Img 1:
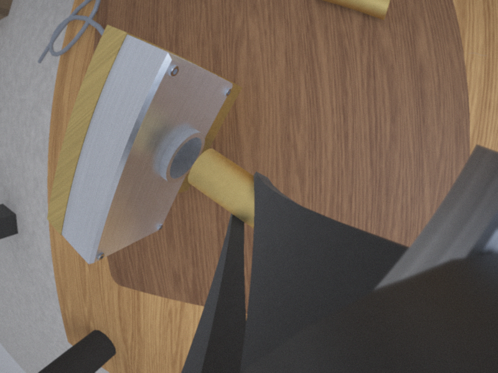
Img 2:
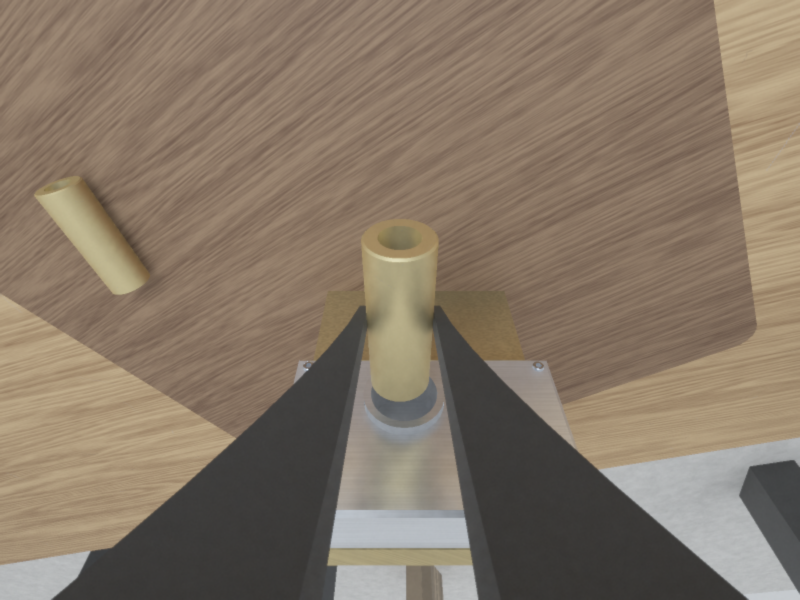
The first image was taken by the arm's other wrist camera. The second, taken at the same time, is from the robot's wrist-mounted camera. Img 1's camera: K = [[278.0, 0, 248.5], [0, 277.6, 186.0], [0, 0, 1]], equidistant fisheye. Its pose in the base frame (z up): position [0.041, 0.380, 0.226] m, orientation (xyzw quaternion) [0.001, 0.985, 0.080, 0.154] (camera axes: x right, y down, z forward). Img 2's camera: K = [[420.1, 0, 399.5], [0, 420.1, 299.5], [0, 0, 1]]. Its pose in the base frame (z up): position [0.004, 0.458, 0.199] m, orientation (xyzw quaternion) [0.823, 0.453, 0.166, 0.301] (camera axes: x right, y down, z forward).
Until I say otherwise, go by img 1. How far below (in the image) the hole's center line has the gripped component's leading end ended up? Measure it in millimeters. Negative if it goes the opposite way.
-1.1
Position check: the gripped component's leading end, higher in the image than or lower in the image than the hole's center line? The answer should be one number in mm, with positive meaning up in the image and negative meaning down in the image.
1.1
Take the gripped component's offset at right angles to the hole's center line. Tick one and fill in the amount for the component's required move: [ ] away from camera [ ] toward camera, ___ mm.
Away from camera, 1.6 mm
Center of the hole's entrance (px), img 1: (186, 158)
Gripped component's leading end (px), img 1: (201, 166)
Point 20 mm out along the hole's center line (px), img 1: (215, 178)
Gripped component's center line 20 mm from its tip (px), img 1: (232, 187)
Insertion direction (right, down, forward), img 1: [-0.82, -0.55, 0.17]
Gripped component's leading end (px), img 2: (400, 377)
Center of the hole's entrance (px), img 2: (404, 392)
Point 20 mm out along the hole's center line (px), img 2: (404, 358)
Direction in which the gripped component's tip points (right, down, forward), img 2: [0.00, 0.76, 0.65]
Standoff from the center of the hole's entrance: 10.7 mm
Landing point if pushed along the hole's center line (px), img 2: (400, 394)
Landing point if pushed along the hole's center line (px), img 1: (186, 155)
